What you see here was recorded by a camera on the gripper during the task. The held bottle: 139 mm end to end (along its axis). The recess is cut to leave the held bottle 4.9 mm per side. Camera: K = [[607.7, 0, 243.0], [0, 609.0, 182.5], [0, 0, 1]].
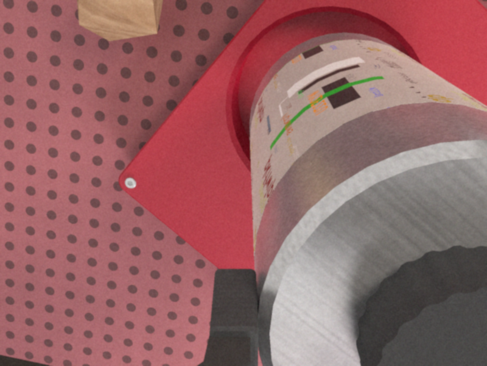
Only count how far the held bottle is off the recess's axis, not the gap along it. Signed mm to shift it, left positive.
4.7 mm

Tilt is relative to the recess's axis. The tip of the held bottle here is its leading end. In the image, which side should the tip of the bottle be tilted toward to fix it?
Right

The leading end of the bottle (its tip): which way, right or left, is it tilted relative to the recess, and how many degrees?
Left, 8°

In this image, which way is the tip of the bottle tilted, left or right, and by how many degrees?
Left, 8 degrees
